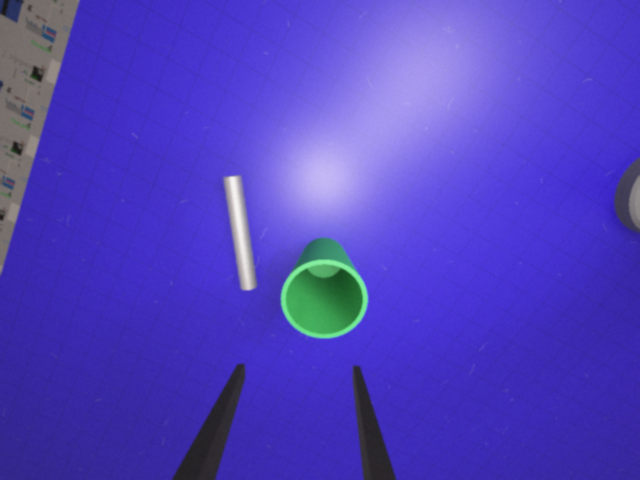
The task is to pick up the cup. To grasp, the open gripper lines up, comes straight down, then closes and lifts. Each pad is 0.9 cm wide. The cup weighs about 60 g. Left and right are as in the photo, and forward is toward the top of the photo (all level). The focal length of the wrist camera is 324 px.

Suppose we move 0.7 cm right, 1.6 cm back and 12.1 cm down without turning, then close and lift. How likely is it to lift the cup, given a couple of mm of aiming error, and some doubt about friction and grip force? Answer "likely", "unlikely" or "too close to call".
too close to call

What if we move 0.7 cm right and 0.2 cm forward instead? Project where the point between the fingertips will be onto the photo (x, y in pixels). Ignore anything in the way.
(312, 367)

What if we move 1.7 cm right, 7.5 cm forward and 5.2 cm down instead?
(332, 201)
